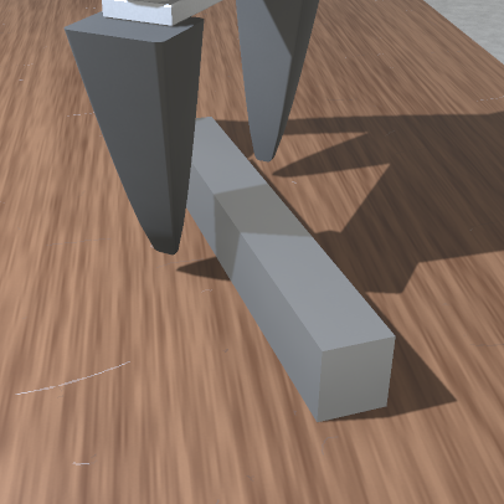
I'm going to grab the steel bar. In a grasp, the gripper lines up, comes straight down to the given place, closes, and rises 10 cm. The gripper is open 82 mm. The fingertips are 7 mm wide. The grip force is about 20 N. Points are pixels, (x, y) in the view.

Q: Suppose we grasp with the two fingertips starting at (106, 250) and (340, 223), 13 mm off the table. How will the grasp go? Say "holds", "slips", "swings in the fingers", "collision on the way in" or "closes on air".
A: holds
